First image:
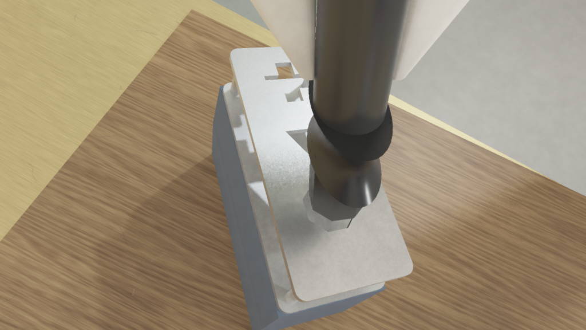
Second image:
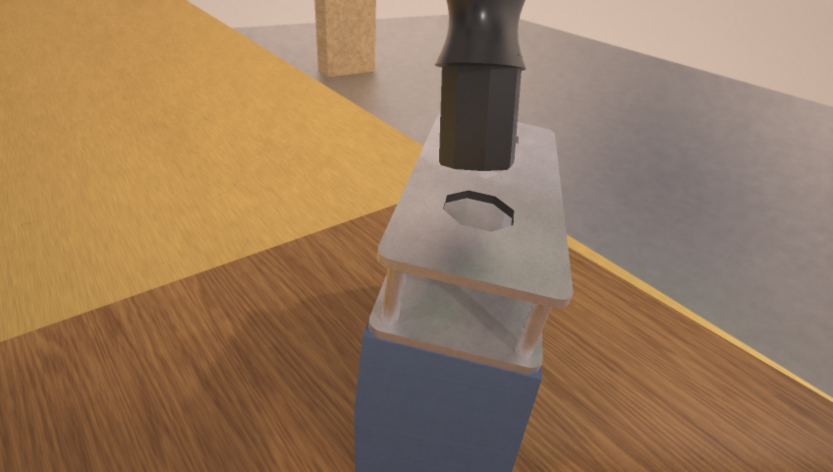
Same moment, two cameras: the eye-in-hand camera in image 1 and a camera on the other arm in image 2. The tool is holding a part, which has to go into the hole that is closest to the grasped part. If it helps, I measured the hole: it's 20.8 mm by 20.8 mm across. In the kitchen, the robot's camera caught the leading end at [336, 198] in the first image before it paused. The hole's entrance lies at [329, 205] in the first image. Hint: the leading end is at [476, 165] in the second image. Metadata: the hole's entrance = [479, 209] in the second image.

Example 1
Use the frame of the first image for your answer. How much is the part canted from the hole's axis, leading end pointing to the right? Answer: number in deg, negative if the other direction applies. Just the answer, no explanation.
+15
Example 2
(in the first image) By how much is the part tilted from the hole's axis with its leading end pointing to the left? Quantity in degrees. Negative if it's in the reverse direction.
-15
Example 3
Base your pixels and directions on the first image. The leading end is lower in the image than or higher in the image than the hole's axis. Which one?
Lower
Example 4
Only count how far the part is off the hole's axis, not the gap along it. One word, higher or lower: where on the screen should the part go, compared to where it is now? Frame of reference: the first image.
higher
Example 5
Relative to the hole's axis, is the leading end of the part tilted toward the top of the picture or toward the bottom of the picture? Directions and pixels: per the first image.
Down
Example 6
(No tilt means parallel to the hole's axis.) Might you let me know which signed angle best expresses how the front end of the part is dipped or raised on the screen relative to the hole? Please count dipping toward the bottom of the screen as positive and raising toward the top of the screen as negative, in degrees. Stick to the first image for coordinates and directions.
+13°
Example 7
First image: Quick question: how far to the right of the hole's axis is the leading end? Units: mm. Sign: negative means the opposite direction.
-2.9
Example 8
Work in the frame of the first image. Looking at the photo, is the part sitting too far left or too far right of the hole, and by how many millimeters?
Too far left, 2.9 mm
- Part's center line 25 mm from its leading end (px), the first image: [342, 151]
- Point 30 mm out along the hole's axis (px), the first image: [359, 171]
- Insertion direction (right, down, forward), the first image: [-0.26, 0.45, 0.85]
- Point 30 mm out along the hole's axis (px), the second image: [504, 112]
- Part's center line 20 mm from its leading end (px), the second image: [480, 88]
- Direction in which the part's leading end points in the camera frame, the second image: [-0.02, 0.95, 0.31]
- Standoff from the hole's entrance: 15.1 mm
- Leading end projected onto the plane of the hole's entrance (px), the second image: [465, 211]
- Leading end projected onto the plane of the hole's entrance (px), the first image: [323, 213]
